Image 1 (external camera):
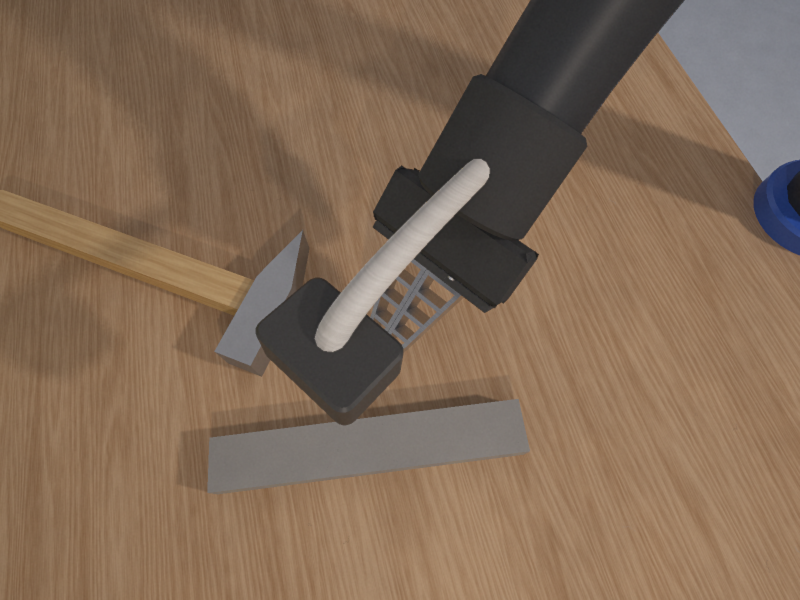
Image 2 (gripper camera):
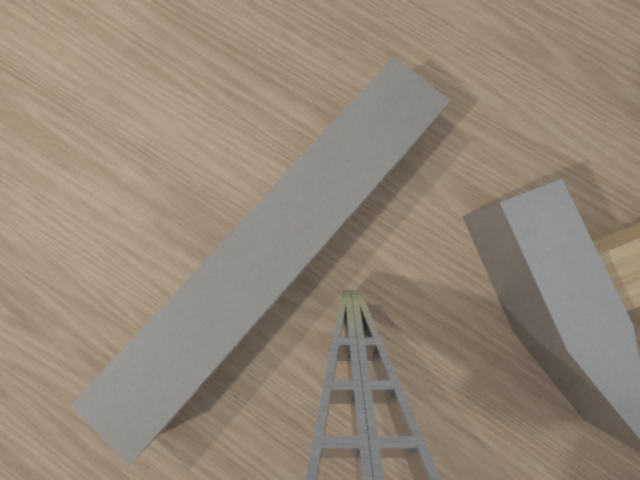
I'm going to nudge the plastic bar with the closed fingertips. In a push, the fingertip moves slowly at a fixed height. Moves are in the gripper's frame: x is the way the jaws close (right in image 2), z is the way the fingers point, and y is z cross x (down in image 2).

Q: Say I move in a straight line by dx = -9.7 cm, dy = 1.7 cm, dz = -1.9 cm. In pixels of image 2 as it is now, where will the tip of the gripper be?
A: [145, 354]

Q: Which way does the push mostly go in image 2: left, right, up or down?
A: left

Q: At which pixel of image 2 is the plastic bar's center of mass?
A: [276, 245]

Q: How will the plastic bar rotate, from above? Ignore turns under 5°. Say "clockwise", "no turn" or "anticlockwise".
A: clockwise

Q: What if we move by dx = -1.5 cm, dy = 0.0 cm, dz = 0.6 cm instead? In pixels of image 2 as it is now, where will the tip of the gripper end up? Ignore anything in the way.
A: [318, 288]

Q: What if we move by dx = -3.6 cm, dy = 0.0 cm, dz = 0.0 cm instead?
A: [276, 298]
